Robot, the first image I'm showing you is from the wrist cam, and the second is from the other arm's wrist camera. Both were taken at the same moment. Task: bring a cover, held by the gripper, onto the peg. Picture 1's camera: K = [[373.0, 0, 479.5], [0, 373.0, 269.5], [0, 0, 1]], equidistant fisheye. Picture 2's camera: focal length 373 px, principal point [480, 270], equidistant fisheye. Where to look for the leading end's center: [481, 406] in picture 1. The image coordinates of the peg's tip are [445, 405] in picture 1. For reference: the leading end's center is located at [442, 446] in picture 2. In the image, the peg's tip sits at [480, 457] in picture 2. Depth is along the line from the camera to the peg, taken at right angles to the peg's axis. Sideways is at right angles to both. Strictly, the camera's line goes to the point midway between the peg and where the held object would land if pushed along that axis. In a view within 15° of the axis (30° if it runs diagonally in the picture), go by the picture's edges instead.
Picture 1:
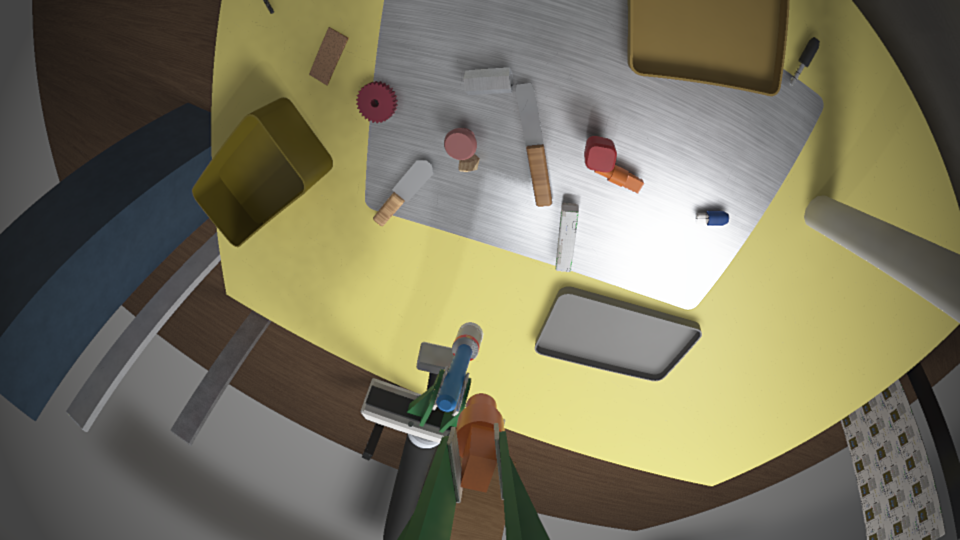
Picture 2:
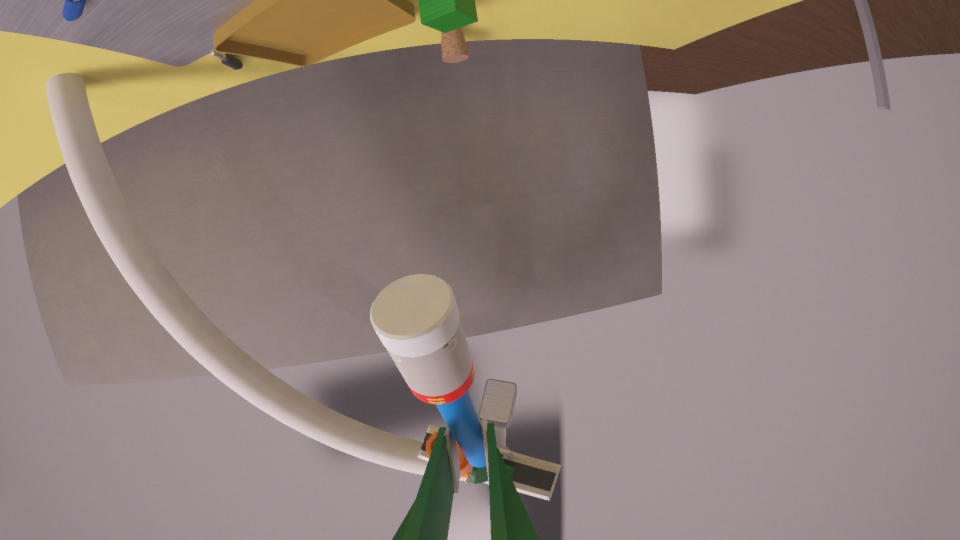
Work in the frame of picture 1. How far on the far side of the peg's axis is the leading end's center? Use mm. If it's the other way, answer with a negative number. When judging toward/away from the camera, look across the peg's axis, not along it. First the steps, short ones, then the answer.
Leading end at [481, 406], peg at [445, 405]
Gap along the axis ≈ 2.9 mm
Pushed straight on, it lands at [481, 403]
Its miss has a component of 11.1 px towards the camera
Scale that way ≈ 1.66 px/mm
Offset = 11.1 / 1.66 = 6.7 mm
Answer: -6.7

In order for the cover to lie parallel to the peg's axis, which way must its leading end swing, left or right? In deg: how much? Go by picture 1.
Right, 3°

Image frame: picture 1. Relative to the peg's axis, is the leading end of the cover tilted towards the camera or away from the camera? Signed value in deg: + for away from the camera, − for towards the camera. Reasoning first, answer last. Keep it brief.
If it were straight, the cover would be seen about 34° from end-on
It's seen about 25° from end-on
Its back end leans 34 - 25 = 9° towards the camera, so its leading end points away from the camera
Answer: 9
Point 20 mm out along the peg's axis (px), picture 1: [436, 428]
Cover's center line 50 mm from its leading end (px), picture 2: [460, 463]
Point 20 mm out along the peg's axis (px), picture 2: [487, 471]
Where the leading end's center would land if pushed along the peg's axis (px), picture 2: [440, 444]

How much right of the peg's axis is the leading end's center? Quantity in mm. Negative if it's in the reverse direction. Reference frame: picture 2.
-11.4

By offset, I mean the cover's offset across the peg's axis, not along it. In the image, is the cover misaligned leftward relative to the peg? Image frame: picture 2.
Yes

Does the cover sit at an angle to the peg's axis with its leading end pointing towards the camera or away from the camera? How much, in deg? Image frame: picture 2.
Towards, 10°
